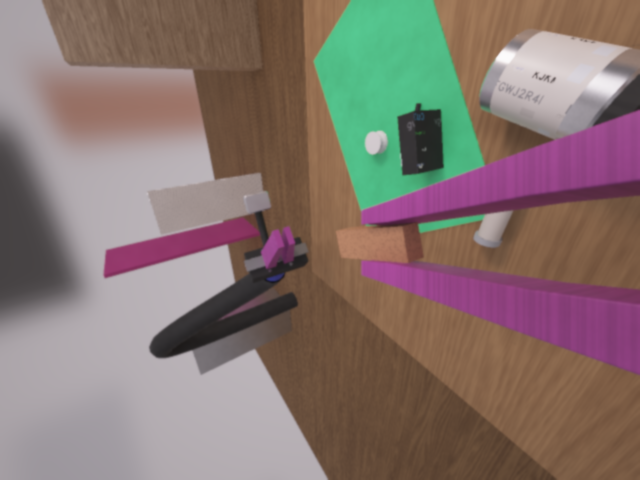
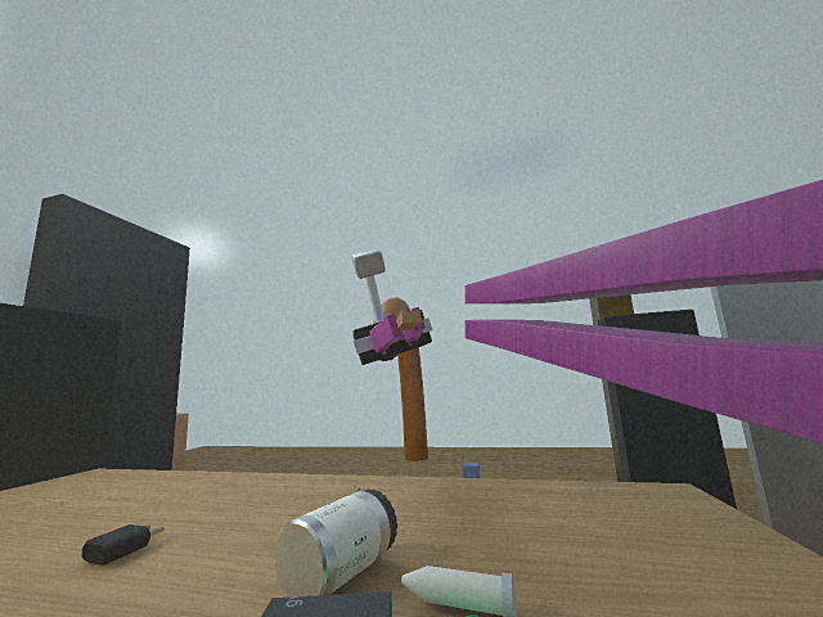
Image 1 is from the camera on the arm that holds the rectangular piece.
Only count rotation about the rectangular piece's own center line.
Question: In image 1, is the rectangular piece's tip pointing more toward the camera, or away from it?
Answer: away
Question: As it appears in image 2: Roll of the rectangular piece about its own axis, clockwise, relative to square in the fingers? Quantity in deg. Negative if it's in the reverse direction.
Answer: 13
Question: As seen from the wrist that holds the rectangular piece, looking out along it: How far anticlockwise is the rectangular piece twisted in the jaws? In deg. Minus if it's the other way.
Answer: 13
